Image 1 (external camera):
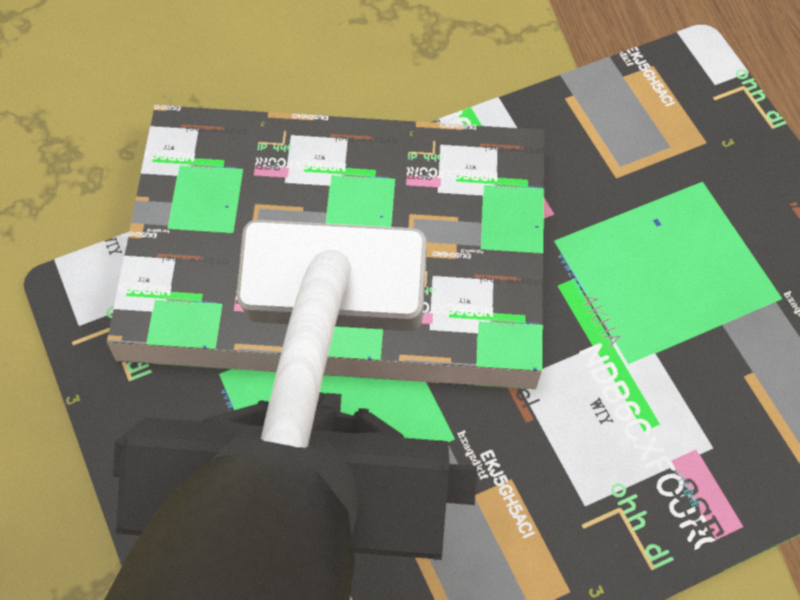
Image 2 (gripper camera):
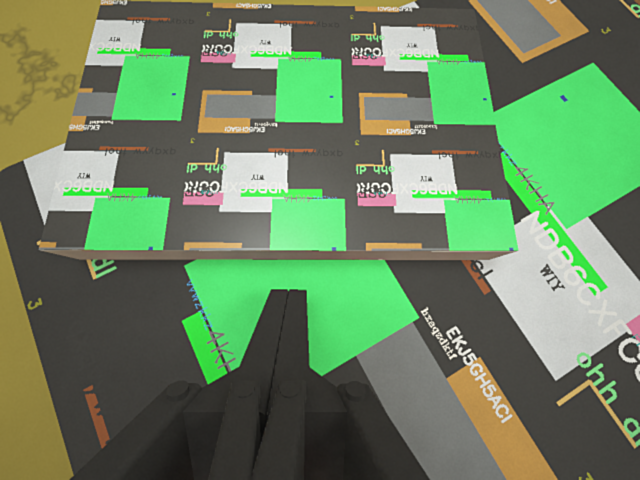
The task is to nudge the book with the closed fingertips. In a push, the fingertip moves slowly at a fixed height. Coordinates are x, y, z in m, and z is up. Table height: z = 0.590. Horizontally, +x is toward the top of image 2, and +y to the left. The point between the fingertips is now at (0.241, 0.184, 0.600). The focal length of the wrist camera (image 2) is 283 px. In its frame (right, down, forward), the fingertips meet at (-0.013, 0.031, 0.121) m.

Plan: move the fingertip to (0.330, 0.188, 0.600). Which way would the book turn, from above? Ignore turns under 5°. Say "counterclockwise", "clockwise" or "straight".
straight

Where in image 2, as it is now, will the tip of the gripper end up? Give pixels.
(285, 129)

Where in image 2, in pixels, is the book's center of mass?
(289, 126)

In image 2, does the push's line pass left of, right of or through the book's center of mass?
Through it
